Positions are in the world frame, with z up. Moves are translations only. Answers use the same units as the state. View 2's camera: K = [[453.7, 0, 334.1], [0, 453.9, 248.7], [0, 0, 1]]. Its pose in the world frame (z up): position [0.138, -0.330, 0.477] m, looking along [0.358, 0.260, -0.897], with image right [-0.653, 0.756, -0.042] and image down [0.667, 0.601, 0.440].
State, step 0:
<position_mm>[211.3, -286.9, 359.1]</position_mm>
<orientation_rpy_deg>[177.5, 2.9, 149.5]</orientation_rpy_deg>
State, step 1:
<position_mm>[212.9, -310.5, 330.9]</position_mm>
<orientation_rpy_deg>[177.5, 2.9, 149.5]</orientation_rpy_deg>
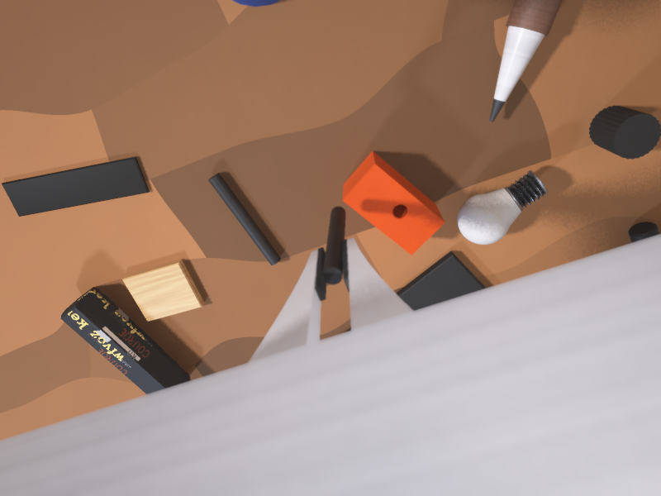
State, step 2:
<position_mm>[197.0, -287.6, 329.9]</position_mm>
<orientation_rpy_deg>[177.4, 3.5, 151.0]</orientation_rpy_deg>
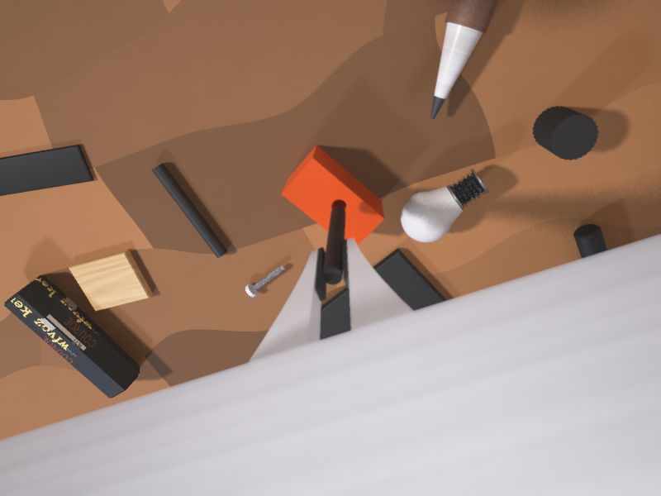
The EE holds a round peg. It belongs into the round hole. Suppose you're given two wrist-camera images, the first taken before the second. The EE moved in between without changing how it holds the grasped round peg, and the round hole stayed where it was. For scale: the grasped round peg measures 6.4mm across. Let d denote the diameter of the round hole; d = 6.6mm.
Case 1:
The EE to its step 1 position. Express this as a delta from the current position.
[15.9, -22.9, 1.0]

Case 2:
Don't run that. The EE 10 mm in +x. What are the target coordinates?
[207.0, -287.6, 329.9]

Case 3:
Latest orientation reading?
[177.4, 3.5, 151.0]
